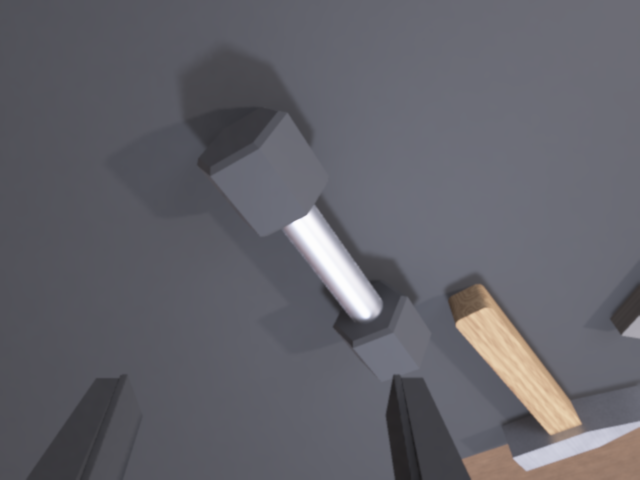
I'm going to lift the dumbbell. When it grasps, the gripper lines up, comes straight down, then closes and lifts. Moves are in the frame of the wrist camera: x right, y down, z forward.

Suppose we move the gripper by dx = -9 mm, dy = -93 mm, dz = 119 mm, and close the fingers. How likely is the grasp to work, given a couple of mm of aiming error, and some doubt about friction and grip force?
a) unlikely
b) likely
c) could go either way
a

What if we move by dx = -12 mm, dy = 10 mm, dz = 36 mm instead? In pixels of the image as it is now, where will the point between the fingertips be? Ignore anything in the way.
(240, 389)

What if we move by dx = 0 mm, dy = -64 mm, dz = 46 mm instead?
(279, 161)

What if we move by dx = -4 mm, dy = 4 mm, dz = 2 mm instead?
(247, 410)
